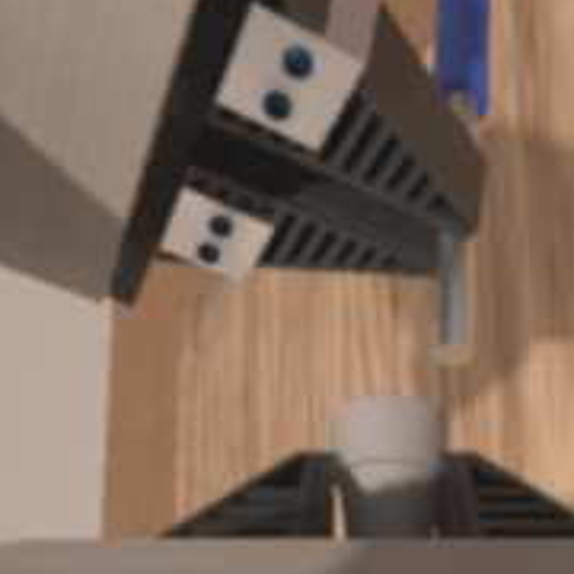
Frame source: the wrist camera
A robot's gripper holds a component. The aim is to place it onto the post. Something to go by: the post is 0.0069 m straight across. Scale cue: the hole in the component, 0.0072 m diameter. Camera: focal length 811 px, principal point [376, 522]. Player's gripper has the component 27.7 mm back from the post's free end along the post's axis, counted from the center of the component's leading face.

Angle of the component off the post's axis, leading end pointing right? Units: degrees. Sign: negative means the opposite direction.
-3
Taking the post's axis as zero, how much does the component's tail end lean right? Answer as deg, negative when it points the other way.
3
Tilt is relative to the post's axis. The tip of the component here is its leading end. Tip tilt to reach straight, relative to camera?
5° away from the camera.
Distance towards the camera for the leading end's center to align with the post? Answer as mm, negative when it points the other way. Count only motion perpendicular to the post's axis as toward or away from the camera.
-26.7
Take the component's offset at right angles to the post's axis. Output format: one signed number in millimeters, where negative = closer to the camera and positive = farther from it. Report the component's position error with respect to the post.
-26.7
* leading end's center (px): [389, 418]
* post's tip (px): [453, 354]
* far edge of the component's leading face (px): [390, 440]
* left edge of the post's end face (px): [433, 354]
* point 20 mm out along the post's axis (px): [450, 460]
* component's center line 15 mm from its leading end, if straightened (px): [383, 527]
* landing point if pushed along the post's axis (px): [400, 245]
